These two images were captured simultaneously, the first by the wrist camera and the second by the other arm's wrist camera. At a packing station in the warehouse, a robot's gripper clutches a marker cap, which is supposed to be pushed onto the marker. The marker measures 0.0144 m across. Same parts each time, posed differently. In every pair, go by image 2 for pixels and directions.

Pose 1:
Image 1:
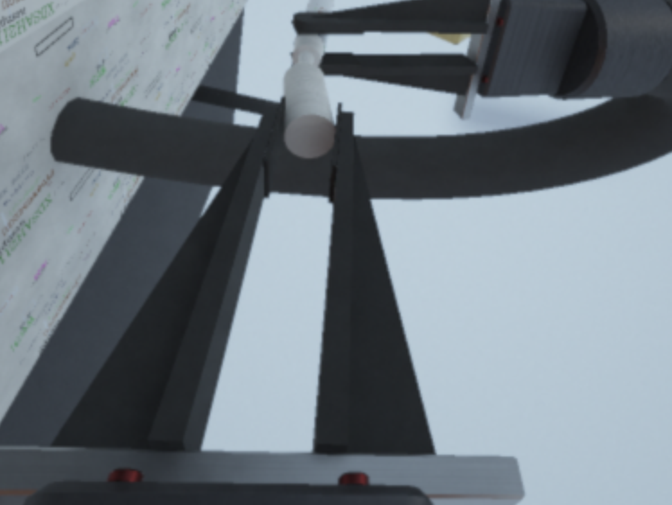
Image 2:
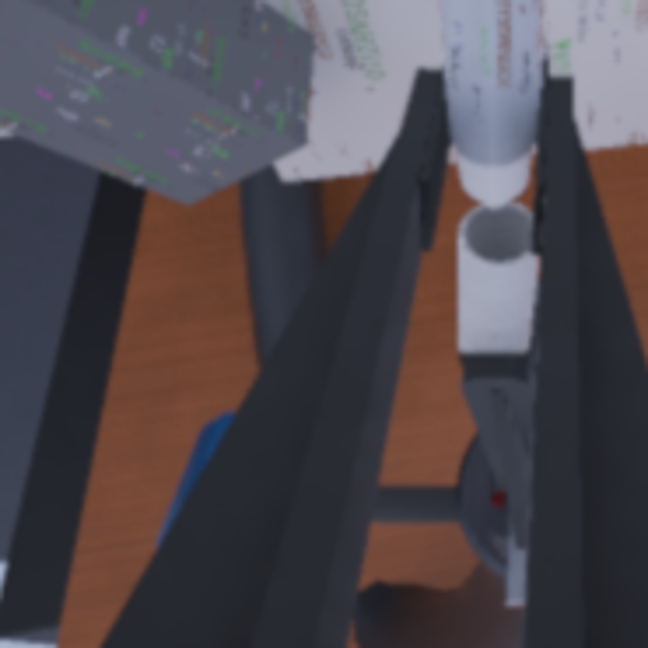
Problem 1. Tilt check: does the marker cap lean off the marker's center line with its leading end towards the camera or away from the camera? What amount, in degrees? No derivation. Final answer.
Away, 9.0°
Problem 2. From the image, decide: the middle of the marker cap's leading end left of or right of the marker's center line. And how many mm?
Right, 1.0 mm
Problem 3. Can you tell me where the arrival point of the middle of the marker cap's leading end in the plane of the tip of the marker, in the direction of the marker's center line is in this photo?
(500, 205)

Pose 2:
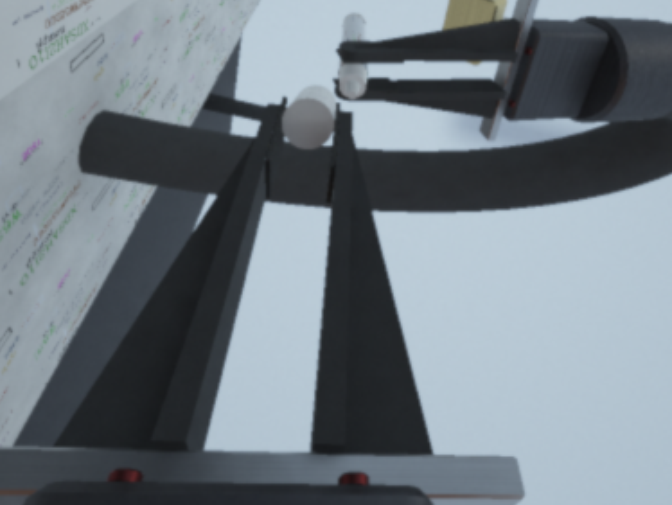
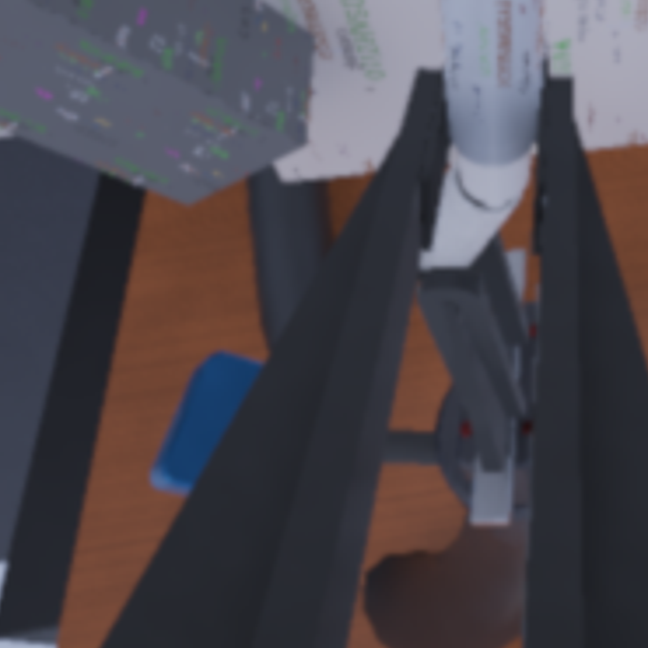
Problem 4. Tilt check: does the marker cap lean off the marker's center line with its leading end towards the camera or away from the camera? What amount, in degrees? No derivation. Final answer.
Towards, 2.2°
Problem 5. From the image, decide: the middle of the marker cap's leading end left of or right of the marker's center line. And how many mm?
Left, 1.4 mm
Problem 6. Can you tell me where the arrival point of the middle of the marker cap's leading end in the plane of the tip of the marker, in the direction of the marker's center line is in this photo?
(487, 134)

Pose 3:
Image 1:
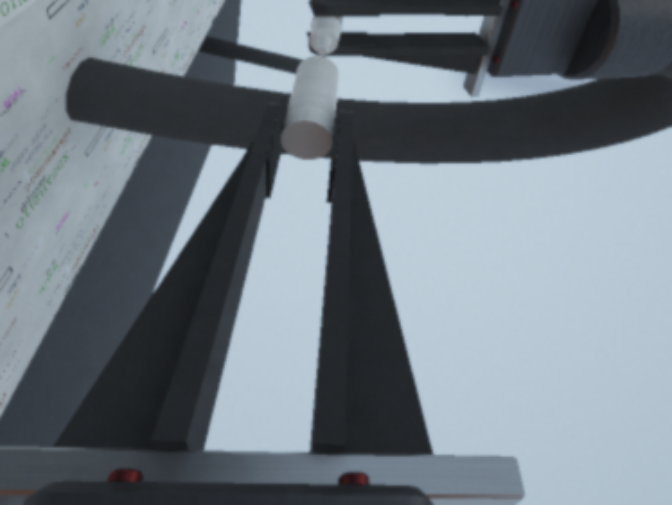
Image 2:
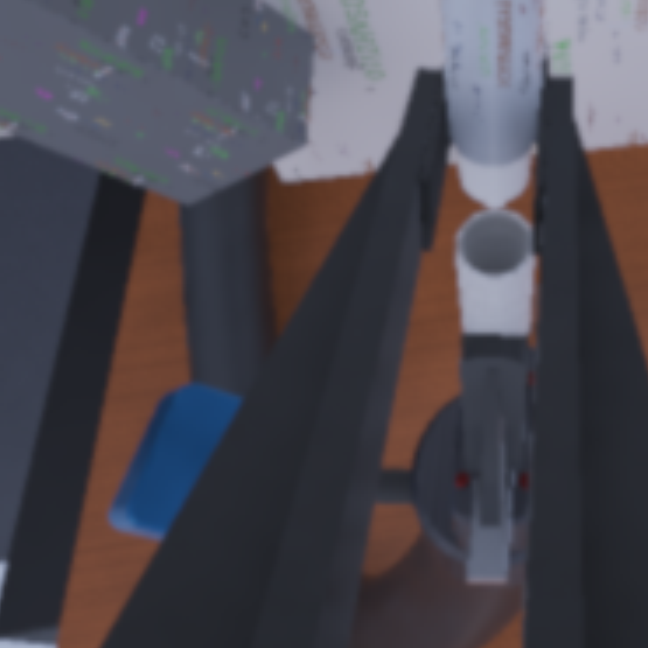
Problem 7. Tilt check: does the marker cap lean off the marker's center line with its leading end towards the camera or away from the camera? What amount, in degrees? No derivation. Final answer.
0.0°
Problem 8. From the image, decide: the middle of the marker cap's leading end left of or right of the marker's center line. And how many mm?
0.0 mm
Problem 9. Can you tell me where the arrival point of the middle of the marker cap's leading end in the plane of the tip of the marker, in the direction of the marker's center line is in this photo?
(495, 199)

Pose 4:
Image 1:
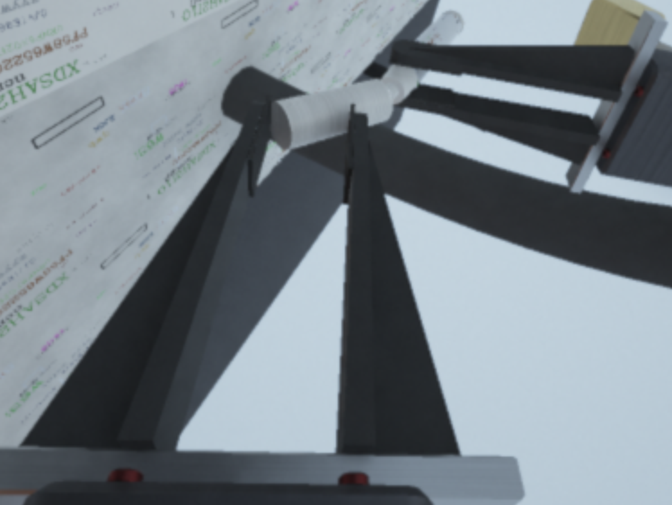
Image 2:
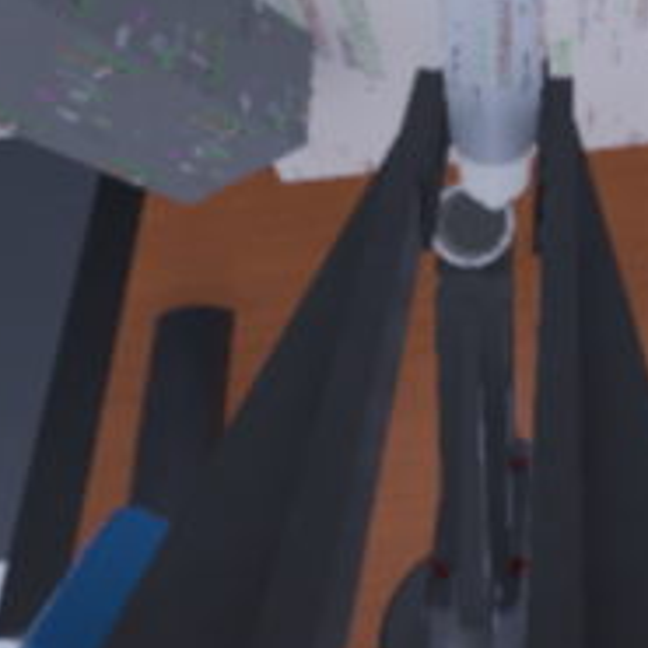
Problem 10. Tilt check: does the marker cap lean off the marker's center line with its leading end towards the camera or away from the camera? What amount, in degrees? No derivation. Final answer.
Towards, 28.6°
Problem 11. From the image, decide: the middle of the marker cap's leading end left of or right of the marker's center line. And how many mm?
Left, 5.0 mm
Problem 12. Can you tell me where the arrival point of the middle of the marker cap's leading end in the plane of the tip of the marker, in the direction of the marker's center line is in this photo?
(470, 204)

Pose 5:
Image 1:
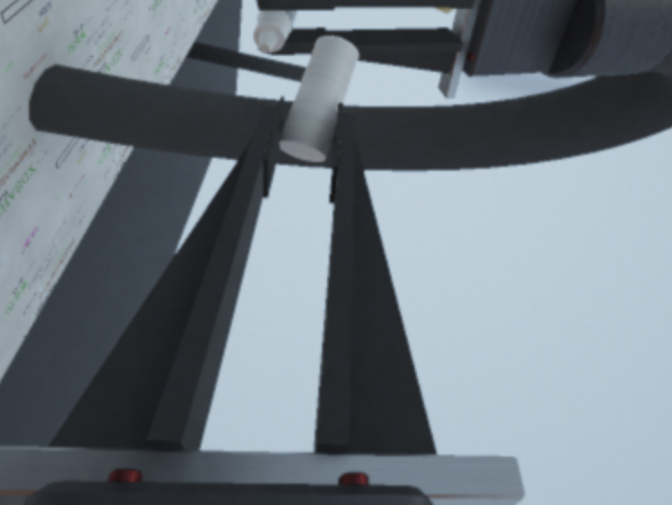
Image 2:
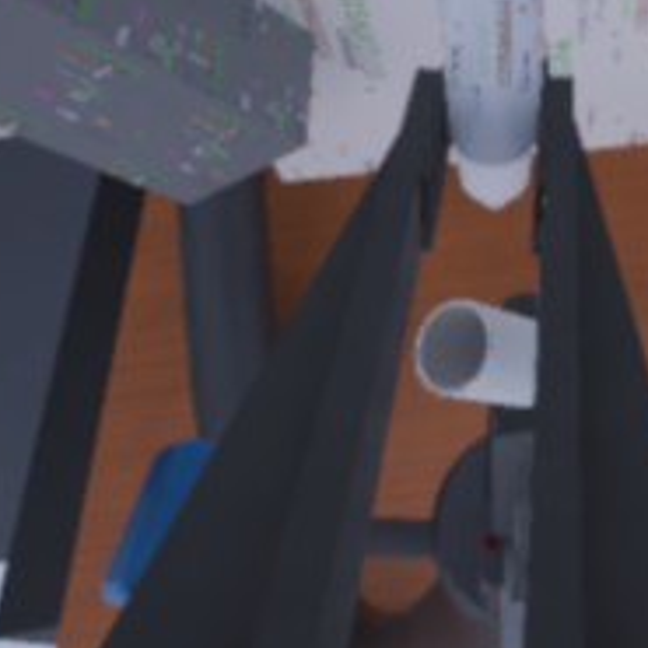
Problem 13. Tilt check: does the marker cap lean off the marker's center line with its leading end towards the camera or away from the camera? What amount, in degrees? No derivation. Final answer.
Towards, 8.8°
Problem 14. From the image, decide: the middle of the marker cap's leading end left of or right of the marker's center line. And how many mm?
Left, 9.6 mm
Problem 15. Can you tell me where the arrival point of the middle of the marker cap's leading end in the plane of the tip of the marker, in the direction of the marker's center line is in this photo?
(452, 337)

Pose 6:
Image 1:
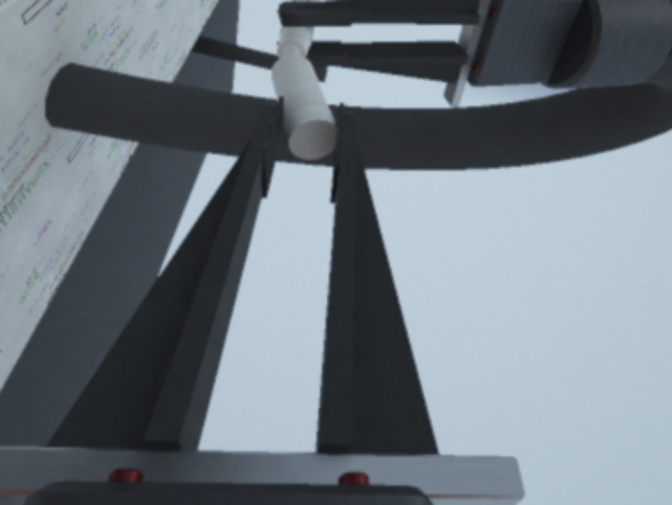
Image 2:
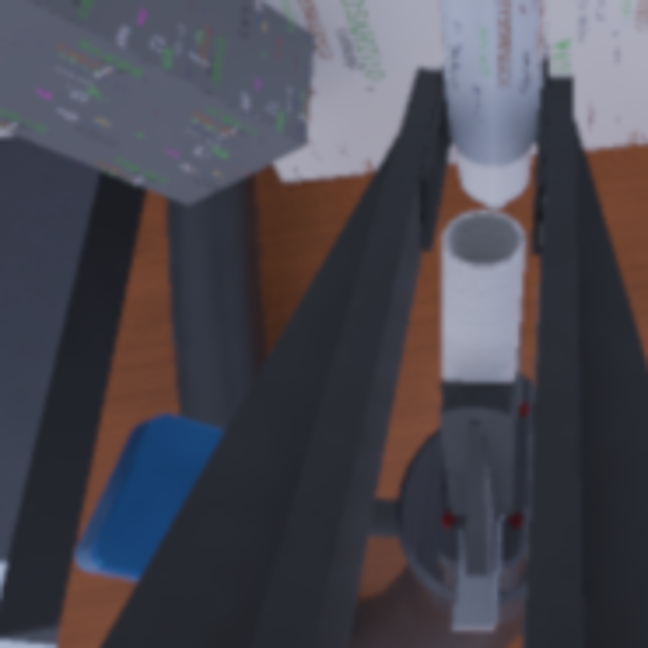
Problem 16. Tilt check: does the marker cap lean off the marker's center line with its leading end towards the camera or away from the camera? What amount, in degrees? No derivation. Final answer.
Away, 17.3°
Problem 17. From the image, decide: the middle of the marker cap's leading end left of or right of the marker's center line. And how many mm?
Left, 2.5 mm
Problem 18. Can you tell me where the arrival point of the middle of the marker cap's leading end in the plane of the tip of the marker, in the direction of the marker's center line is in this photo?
(483, 212)
